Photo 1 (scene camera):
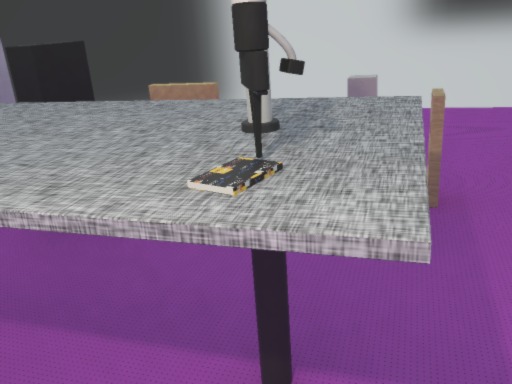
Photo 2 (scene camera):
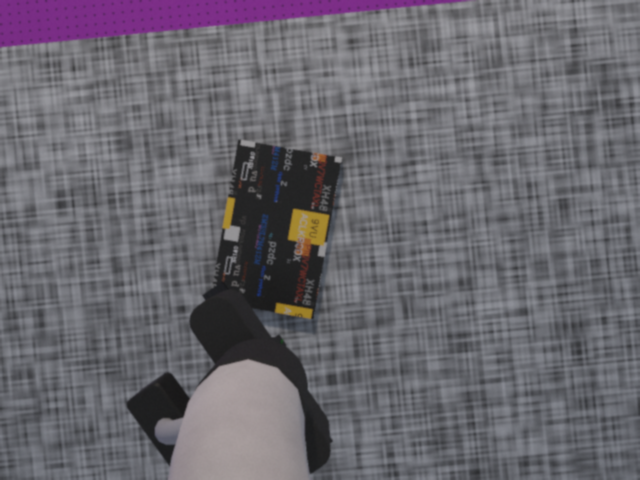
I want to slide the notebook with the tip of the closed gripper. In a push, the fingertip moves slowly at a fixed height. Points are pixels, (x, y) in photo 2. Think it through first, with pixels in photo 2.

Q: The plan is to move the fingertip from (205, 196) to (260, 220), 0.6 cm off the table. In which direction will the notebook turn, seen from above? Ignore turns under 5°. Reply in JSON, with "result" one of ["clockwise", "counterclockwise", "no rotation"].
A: Center of mass: (276, 229)
Looking along the push, its line passes 0.1 cm left of the center of mass.
That leaves almost no lever to turn it.
Answer: {"result": "no rotation"}
